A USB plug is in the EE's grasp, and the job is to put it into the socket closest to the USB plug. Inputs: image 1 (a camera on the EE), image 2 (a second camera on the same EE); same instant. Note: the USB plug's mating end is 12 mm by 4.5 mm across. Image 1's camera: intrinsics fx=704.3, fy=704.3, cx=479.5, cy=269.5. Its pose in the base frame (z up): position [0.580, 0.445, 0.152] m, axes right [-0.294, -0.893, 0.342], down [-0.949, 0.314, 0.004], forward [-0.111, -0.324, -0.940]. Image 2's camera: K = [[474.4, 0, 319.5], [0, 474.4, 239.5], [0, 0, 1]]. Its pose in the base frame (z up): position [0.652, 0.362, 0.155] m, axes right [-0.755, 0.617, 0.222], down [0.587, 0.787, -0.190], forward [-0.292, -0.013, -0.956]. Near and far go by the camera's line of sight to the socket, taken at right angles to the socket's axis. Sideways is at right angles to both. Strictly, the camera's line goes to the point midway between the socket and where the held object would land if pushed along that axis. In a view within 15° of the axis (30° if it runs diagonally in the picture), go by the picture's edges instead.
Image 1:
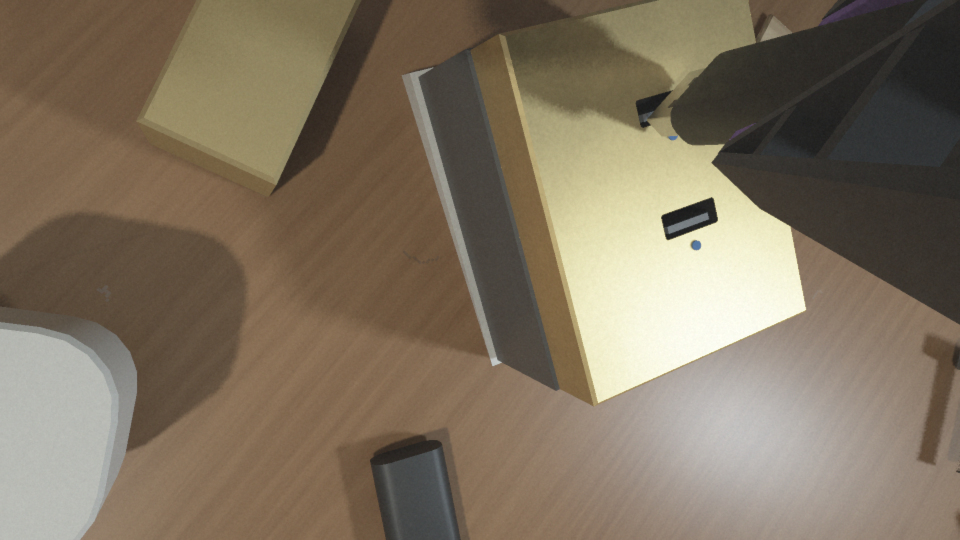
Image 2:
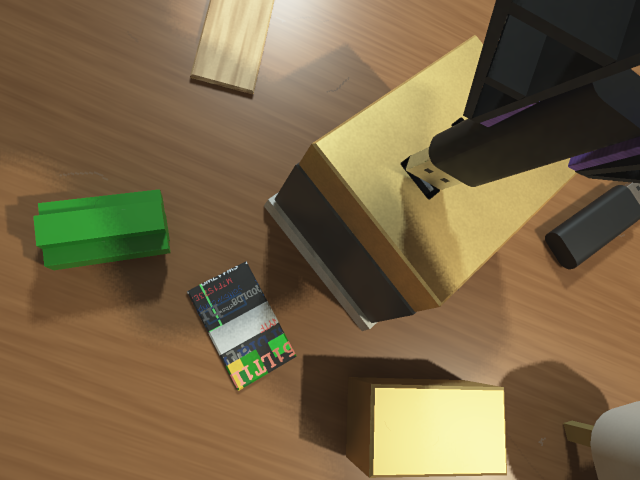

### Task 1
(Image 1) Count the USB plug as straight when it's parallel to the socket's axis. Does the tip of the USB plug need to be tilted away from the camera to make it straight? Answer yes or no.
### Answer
no
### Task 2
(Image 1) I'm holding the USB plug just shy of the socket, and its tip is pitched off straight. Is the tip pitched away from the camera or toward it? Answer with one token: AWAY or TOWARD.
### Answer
AWAY
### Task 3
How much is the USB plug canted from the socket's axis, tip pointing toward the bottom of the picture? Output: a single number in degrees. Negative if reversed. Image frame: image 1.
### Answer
-1
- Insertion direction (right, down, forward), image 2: [-0.29, 0.24, 0.93]
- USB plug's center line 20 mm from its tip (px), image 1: [738, 94]
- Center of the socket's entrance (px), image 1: [666, 106]
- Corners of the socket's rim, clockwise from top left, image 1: [634, 100], [690, 84], [696, 111], [641, 128]
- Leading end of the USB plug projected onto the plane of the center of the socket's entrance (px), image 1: [666, 106]
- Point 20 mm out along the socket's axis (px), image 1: [743, 90]
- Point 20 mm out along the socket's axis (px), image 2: [462, 145]
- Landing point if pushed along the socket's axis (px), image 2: [420, 177]
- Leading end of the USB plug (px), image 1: [675, 104]
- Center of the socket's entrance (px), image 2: [420, 177]
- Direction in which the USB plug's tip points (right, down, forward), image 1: [-0.21, -0.15, 0.97]
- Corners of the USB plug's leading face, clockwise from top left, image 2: [410, 155], [445, 175], [441, 190], [405, 170]
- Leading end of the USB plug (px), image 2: [425, 173]
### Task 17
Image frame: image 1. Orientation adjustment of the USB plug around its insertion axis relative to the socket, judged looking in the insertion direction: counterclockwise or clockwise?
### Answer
clockwise
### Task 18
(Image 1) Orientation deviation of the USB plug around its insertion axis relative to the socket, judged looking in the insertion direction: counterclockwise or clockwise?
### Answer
counterclockwise
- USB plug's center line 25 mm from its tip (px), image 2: [495, 145]
